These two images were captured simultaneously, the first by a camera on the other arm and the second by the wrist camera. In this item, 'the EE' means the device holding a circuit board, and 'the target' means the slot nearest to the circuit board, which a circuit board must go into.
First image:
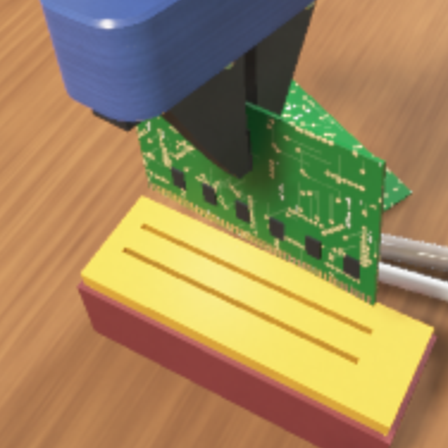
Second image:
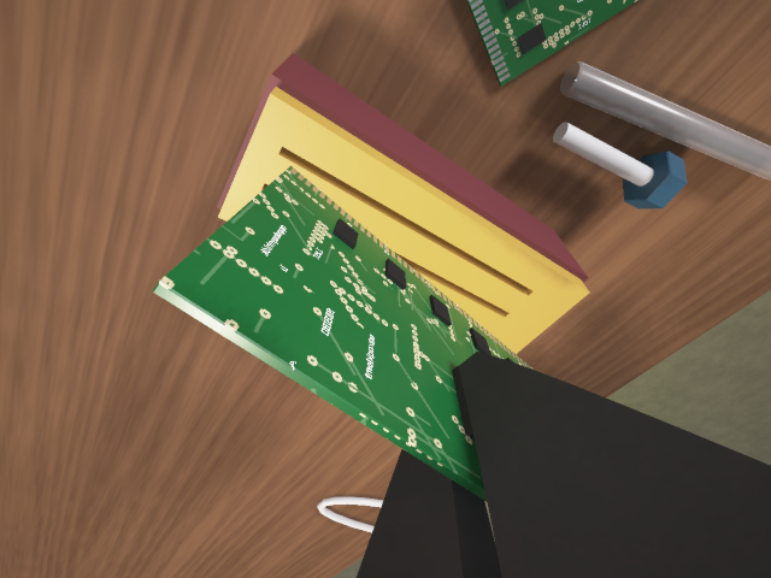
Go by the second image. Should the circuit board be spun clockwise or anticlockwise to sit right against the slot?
anticlockwise
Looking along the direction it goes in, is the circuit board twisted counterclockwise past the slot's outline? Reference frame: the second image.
No.
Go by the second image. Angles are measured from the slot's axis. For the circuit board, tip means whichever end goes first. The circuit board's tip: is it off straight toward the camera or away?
Away, by 10.5°.
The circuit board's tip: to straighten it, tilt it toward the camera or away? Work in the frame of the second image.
Toward, by 10.5°.
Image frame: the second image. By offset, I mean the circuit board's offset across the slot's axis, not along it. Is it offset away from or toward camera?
Away
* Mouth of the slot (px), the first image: [251, 276]
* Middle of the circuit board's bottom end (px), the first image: [253, 241]
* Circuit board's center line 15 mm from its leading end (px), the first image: [250, 209]
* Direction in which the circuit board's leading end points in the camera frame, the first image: [0.04, 0.73, 0.69]
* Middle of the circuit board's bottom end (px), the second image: [436, 291]
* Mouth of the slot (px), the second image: [423, 232]
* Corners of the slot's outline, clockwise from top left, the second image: [287, 149], [530, 289], [525, 294], [283, 157]
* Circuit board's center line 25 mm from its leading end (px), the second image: [449, 347]
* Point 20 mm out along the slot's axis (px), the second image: [431, 268]
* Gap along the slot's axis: 27 mm
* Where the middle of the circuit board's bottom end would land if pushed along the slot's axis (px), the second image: [425, 238]
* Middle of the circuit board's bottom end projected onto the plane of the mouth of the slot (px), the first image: [254, 281]
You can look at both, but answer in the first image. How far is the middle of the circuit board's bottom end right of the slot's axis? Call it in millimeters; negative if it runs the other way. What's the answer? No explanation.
+1
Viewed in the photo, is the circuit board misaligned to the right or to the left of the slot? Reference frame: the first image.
Right
